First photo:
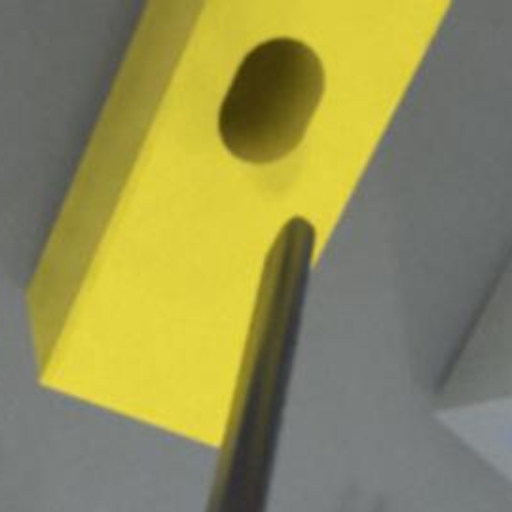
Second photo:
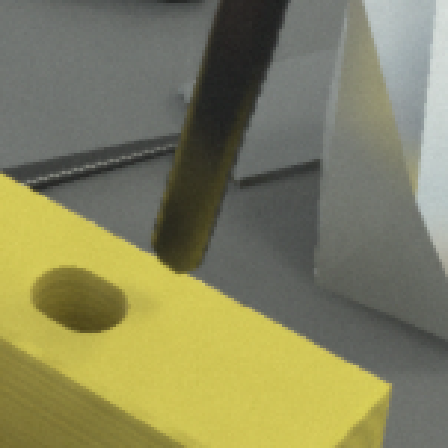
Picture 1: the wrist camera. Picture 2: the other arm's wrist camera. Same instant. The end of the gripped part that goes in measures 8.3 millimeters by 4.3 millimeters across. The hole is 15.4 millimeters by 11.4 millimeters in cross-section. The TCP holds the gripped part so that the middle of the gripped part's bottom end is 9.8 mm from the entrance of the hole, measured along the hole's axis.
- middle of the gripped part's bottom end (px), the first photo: (293, 233)
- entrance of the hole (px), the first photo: (271, 102)
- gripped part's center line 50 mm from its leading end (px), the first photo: (242, 480)
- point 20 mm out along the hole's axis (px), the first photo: (310, 137)
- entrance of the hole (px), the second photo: (78, 299)
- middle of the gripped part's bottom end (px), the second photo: (173, 261)
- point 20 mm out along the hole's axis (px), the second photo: (78, 198)
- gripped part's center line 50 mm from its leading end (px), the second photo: (230, 77)
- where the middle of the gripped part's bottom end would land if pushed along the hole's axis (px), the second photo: (171, 309)
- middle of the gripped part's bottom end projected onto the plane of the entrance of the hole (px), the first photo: (275, 212)
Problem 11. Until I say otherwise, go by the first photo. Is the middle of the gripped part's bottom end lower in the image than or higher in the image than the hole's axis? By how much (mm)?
lower, 13 mm
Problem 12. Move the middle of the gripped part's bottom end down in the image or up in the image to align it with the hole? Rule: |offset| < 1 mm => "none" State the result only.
up
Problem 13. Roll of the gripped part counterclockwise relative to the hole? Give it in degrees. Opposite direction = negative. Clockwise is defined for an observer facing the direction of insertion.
2
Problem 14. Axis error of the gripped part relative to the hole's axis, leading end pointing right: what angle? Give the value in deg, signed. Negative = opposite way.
17
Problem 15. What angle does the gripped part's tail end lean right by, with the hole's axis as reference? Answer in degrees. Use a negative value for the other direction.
-17
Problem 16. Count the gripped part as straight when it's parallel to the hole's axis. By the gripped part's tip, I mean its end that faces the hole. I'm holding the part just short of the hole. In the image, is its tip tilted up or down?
Up
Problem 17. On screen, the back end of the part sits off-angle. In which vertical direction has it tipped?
Down
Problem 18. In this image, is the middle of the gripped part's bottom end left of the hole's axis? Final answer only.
no
